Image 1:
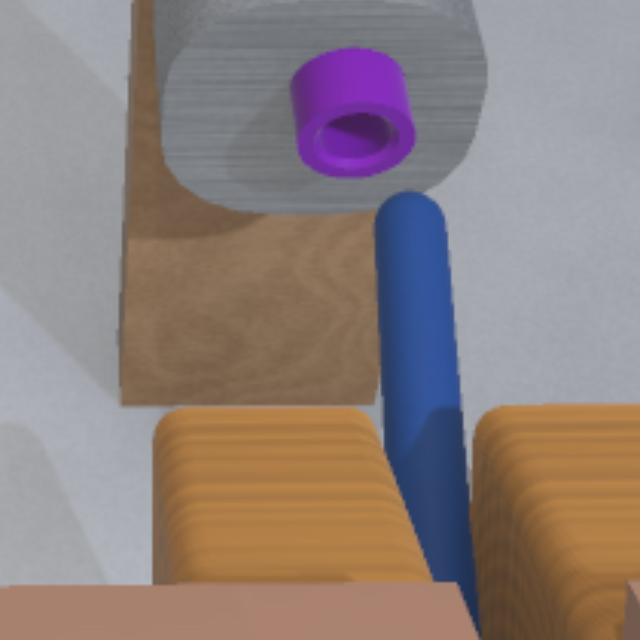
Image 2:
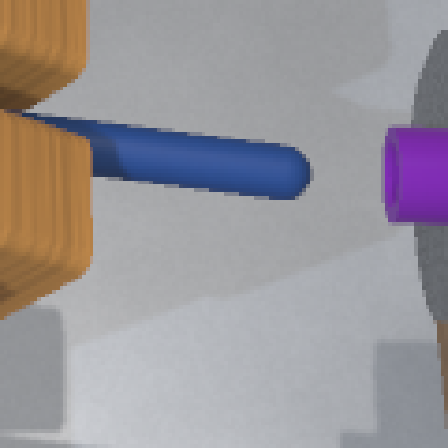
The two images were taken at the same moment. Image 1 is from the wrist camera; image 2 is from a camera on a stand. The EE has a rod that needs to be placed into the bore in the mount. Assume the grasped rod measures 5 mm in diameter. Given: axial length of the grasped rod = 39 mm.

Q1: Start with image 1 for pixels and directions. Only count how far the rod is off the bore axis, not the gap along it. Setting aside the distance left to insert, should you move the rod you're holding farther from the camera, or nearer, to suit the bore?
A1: Farther
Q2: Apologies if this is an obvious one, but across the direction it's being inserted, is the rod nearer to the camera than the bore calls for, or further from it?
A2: nearer
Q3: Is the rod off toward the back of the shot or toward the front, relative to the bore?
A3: Toward the front
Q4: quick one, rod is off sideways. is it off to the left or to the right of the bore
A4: to the right
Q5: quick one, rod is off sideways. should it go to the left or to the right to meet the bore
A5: to the left
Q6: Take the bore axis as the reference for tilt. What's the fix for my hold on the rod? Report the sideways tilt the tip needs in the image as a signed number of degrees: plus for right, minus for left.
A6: -6°
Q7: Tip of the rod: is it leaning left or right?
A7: Right.
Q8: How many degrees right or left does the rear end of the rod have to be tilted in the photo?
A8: 6° right.
